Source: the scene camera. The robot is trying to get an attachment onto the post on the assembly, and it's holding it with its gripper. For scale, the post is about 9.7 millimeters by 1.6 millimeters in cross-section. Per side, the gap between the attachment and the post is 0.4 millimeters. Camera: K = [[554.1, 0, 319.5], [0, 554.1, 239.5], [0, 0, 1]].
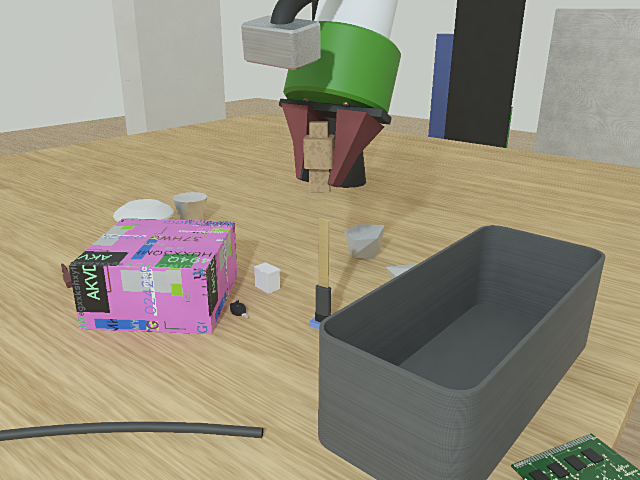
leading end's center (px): (320, 191)
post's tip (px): (324, 219)
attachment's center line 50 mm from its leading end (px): (318, 126)
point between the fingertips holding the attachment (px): (317, 183)
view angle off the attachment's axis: 74°
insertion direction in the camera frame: [-0.01, 0.93, 0.37]
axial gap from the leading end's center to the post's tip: 25 mm
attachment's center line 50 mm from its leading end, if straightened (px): (321, 126)
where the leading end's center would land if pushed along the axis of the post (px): (319, 222)
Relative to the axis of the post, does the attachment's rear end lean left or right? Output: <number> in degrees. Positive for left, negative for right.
2
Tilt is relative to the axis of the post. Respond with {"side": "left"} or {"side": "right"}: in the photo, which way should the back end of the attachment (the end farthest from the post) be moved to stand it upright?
{"side": "right"}
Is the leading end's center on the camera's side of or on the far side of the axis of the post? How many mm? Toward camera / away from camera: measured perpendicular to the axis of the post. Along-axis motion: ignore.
Hard to tell from this view: probably between 11 mm to the camera's side and 0 mm. A closer look or another angle would help.
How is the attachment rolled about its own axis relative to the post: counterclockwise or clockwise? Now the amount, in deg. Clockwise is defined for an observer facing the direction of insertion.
counterclockwise, 21°
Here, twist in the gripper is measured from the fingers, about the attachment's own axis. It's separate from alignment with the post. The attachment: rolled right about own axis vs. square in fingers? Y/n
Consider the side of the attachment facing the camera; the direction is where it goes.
yes
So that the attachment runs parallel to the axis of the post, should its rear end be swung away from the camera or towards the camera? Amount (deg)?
towards, 1°
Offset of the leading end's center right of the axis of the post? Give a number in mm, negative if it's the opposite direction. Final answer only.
-3
